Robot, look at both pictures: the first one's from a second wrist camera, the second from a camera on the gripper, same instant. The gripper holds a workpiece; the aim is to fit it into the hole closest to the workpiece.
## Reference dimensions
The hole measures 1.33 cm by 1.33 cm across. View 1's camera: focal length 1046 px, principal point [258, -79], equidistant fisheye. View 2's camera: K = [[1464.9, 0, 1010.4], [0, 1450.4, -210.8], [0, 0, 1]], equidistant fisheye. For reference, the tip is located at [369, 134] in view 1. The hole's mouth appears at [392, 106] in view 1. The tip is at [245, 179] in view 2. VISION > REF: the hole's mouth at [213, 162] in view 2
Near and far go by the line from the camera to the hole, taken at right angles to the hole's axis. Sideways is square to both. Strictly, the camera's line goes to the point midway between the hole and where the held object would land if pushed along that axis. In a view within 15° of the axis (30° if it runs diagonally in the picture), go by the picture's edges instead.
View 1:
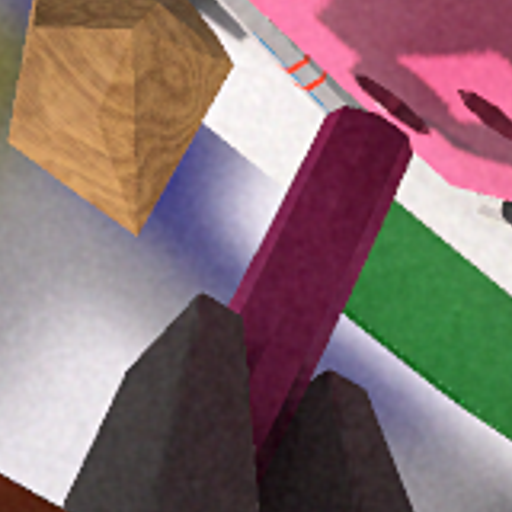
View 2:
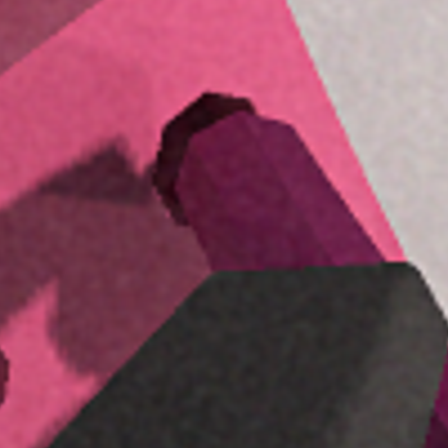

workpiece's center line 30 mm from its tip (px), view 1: [282, 316]
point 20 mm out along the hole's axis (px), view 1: [303, 212]
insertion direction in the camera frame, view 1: [0.65, -0.72, 0.25]
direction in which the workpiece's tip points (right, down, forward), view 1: [0.43, -0.70, 0.57]
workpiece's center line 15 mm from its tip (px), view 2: [286, 251]
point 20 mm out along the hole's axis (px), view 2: [343, 231]
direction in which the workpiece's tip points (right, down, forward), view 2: [-0.66, -0.18, 0.73]
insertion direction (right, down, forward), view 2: [-0.90, -0.13, 0.43]
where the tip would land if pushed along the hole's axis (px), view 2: [214, 161]
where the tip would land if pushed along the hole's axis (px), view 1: [392, 106]
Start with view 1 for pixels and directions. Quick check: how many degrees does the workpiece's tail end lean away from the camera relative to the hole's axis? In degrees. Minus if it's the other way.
-18
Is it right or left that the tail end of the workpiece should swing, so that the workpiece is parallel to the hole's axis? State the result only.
left
